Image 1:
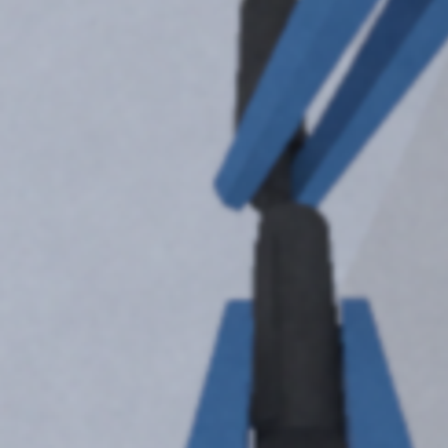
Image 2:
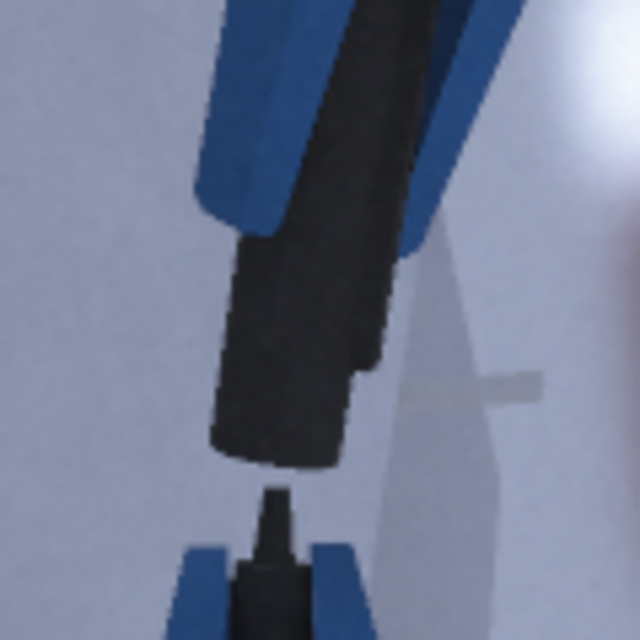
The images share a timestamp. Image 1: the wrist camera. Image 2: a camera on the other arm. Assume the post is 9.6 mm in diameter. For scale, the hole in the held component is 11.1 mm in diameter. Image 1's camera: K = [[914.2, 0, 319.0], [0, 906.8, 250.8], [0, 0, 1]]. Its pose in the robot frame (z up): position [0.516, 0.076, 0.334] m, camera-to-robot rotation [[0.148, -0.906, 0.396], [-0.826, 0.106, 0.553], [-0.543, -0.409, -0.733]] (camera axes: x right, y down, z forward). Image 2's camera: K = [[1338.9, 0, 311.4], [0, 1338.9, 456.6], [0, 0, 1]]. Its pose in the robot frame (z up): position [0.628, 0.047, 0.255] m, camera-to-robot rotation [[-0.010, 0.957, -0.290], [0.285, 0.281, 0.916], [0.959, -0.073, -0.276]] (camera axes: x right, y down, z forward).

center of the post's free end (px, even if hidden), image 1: (269, 233)
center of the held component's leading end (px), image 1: (293, 230)
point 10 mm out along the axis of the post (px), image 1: (268, 273)
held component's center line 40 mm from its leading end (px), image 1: (299, 393)
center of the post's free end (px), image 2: (277, 486)
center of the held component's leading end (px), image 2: (273, 454)
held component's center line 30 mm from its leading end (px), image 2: (318, 165)
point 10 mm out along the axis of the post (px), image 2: (281, 395)
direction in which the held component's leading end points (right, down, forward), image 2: [-0.15, 0.97, 0.17]
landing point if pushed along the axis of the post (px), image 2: (272, 489)
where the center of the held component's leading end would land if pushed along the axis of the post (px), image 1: (293, 215)
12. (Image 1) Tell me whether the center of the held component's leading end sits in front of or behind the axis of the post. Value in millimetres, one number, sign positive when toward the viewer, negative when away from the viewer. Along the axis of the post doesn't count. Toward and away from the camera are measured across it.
5.2
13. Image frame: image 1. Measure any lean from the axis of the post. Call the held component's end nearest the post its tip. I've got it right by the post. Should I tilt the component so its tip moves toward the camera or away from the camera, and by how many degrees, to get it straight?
Tip toward the camera, 11°
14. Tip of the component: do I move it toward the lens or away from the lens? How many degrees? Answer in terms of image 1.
Toward the lens, 11°
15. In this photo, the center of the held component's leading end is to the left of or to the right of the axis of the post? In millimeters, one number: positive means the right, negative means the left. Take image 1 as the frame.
4.6
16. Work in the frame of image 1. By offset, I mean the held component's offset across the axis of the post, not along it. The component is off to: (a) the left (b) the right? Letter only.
b
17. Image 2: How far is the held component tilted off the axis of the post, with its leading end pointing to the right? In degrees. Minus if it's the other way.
-6
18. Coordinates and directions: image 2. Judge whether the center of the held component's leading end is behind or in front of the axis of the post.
in front
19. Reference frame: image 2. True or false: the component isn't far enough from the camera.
True
